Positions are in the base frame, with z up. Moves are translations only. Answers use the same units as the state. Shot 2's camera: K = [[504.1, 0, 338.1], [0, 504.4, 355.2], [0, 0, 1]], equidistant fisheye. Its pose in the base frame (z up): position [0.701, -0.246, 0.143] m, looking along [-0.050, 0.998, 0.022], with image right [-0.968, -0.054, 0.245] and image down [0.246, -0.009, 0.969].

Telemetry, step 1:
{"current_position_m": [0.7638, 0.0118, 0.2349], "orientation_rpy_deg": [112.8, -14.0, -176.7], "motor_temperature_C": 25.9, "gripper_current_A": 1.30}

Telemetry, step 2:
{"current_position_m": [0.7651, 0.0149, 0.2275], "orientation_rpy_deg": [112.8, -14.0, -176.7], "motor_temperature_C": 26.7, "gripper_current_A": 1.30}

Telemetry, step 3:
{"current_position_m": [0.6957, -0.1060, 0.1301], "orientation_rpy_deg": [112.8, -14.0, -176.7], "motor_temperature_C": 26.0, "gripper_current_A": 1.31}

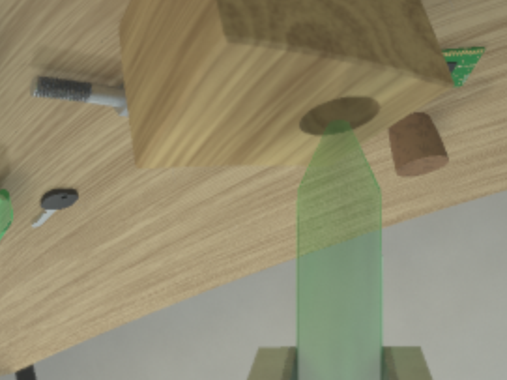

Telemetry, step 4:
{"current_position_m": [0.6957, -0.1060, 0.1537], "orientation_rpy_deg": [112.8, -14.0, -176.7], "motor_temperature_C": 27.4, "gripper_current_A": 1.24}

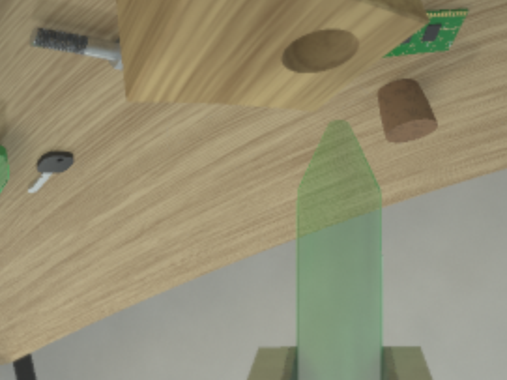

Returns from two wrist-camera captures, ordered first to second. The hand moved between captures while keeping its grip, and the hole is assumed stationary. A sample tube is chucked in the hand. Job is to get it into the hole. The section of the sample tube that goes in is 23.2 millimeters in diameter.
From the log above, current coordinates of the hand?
[0.6957, -0.1060, 0.1537]
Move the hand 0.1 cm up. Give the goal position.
[0.6957, -0.1060, 0.1547]
